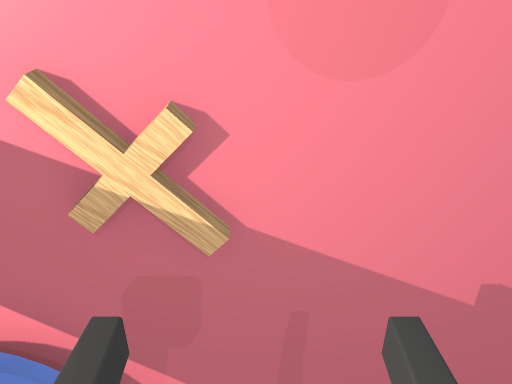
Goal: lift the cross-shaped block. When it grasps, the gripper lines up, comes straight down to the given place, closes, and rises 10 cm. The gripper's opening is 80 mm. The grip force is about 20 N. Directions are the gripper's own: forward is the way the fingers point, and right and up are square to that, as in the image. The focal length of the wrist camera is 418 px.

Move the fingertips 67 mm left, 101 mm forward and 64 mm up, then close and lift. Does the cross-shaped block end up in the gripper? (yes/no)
no

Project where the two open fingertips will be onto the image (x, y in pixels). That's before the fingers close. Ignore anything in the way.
(17, 59) and (195, 59)

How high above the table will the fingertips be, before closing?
5 mm

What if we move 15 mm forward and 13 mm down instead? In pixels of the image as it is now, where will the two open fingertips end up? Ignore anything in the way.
(143, 330) and (368, 330)
